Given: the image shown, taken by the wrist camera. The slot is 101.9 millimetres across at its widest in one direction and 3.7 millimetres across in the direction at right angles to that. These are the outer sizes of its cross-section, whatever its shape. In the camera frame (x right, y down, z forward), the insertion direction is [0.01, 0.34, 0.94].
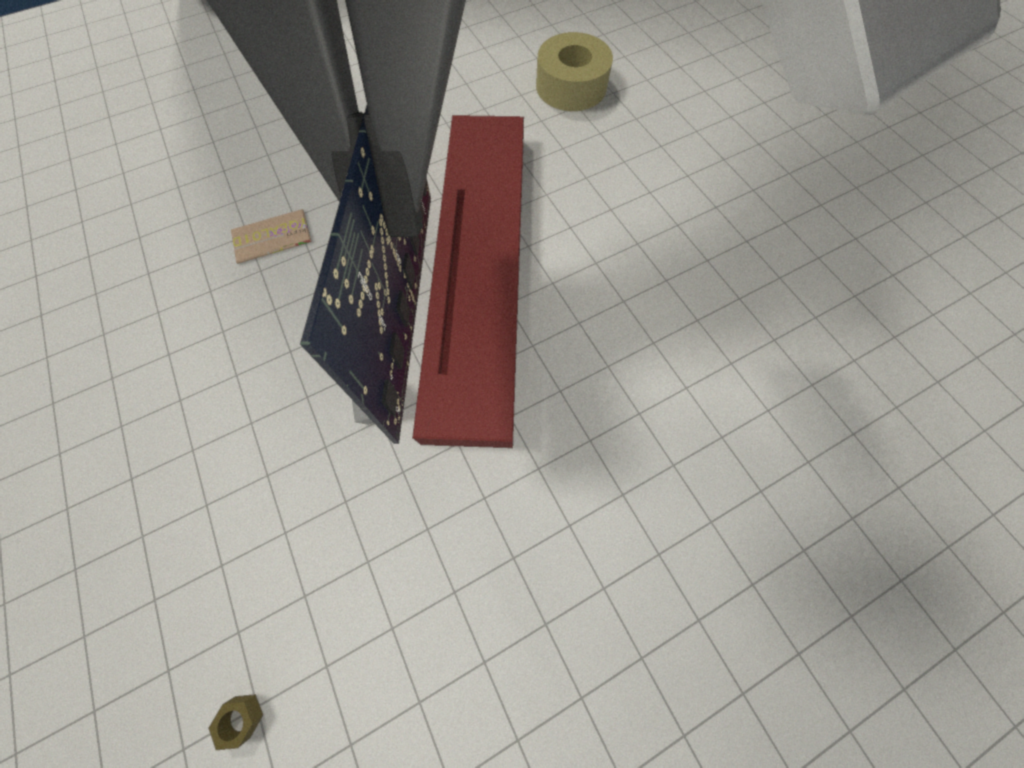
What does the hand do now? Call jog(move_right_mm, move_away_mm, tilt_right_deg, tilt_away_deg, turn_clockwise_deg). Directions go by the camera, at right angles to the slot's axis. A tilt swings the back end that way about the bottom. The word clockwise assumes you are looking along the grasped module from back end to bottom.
jog(17.3, 36.4, -2, -6, 2)
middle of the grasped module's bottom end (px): (415, 301)
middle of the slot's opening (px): (452, 272)
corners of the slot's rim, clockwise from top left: (457, 189), (465, 190), (447, 372), (438, 372)
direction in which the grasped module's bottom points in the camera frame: [0.00, 0.43, 0.90]
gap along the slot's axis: 40 mm
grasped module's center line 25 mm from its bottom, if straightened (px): (394, 252)
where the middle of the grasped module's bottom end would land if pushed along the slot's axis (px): (437, 350)
